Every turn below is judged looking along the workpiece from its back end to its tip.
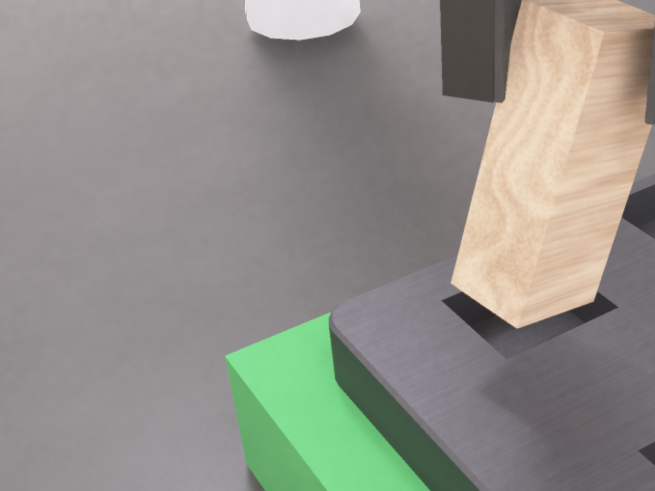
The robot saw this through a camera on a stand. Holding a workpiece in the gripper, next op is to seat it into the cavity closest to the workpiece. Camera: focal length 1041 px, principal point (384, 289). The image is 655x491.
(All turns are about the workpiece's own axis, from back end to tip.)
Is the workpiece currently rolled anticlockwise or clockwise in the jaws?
Clockwise
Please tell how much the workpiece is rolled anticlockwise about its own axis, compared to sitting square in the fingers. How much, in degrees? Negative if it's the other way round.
-24
